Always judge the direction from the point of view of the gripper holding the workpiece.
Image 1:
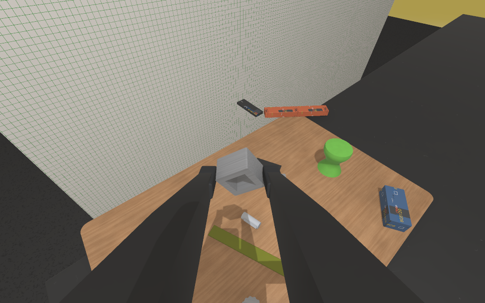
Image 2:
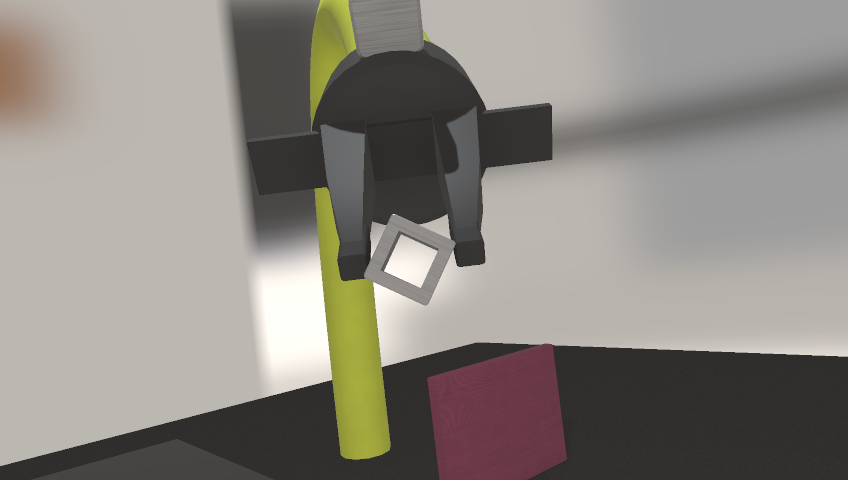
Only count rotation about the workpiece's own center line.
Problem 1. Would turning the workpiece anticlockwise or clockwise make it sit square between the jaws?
clockwise

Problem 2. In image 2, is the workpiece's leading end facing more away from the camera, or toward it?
toward

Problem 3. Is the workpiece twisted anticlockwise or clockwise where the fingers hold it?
anticlockwise
